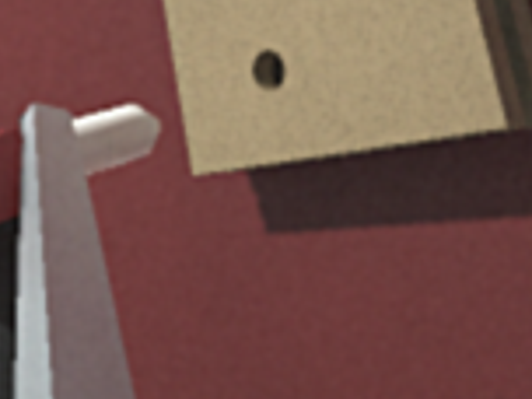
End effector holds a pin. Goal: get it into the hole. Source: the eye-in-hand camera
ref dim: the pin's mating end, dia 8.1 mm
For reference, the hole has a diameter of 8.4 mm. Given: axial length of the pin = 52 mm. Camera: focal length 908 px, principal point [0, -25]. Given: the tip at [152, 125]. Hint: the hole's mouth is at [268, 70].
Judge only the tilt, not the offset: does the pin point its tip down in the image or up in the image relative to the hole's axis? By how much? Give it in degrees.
Up, 8°
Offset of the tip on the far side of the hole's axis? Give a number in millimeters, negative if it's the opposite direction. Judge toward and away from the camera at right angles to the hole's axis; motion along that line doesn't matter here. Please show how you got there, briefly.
Tip at [152, 125], hole at [268, 70]
Gap along the axis ≈ 41.0 mm
Pushed straight in, it lands at [319, 116]
Its miss has a component of 46.9 px towards the camera
Scale that way ≈ 4.12 px/mm
Offset = 46.9 / 4.12 = 11.4 mm
So: -11.4
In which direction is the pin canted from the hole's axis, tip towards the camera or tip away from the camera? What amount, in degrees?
Away, 11°
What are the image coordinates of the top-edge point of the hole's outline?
[266, 49]
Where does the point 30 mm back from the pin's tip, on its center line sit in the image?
[24, 165]
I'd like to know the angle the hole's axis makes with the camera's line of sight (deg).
42°
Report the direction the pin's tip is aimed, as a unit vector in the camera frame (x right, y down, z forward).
[0.72, -0.07, 0.69]
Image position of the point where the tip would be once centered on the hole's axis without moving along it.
[106, 73]
